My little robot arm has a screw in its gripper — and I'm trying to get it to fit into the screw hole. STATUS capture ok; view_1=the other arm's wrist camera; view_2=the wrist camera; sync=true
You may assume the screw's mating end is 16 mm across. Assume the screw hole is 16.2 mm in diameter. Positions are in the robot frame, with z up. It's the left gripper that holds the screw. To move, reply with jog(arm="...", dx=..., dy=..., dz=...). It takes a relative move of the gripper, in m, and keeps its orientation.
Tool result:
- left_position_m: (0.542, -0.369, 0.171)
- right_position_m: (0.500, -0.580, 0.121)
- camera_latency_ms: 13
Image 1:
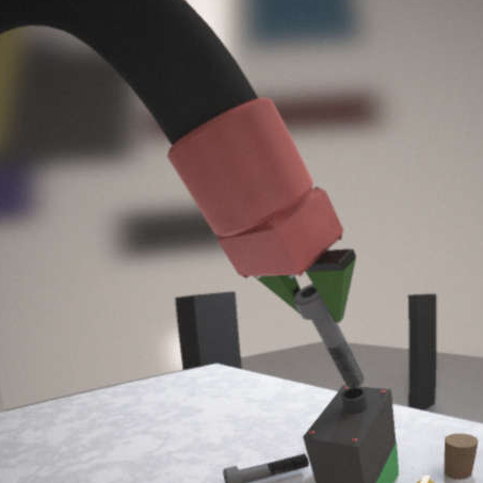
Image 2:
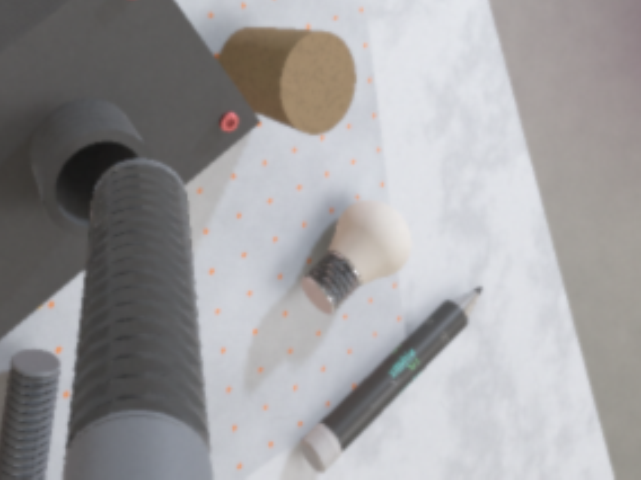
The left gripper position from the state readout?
(0.542, -0.369, 0.171)

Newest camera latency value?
13 ms
